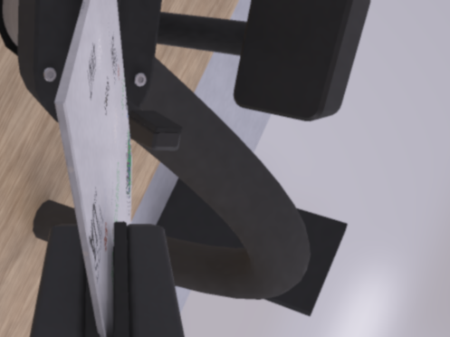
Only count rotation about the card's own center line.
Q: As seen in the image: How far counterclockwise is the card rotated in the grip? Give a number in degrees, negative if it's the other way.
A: 7

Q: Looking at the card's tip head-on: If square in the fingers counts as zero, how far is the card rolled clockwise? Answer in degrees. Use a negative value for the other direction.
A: 7

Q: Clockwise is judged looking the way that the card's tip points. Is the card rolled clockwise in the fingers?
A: no
